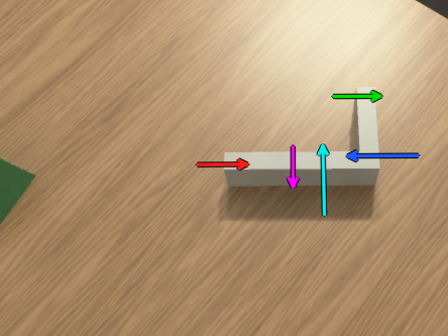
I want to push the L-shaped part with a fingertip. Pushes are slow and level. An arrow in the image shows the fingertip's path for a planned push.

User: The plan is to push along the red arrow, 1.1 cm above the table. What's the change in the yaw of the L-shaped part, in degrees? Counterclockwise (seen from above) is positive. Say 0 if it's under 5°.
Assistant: 0
